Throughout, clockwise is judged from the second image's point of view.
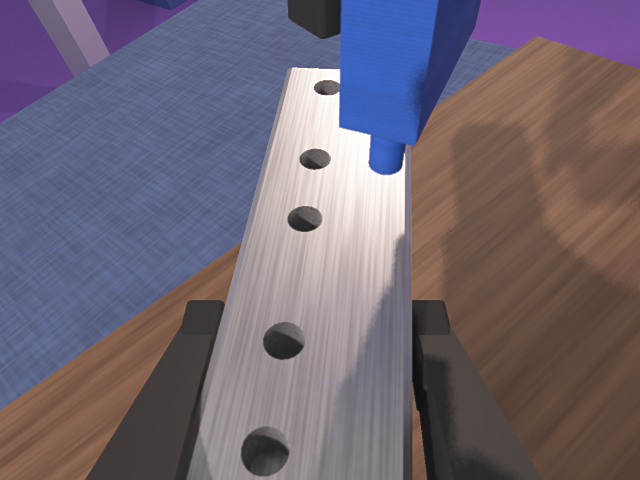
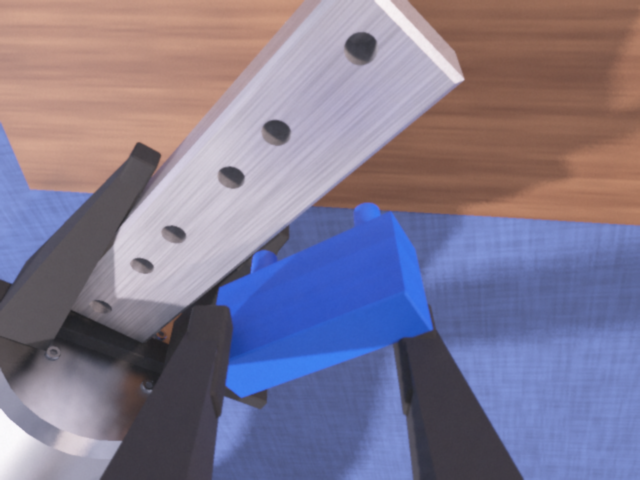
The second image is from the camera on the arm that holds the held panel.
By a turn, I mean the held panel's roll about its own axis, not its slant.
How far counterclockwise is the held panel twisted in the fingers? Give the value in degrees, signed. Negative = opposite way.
30.6
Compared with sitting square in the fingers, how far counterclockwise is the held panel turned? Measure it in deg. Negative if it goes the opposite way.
30.6
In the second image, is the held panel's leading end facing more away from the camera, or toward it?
away
